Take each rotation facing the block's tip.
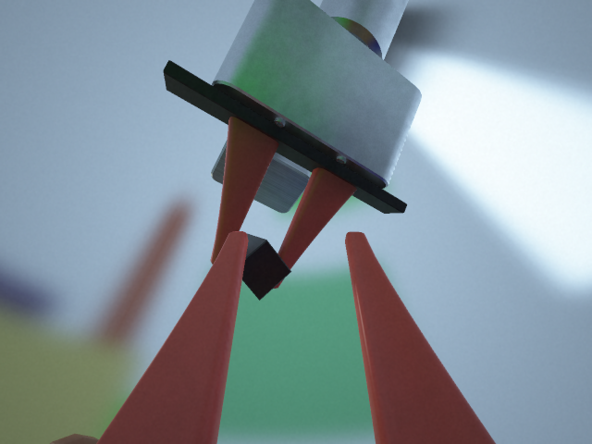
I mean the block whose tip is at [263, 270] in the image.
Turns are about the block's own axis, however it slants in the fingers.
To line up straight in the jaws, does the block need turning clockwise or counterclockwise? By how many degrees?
counterclockwise, 27°
